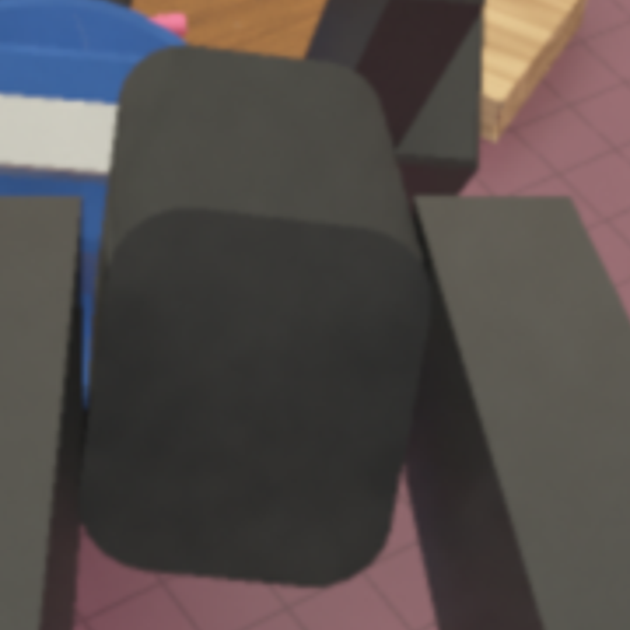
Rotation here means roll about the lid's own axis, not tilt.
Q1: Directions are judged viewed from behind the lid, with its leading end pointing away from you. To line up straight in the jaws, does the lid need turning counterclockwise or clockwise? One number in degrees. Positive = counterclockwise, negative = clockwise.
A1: 7
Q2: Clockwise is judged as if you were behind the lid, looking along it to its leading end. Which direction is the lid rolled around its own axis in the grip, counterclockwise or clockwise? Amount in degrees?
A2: 7° clockwise
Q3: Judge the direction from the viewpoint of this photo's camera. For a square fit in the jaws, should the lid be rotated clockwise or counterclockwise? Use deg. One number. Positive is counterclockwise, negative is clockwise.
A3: 7
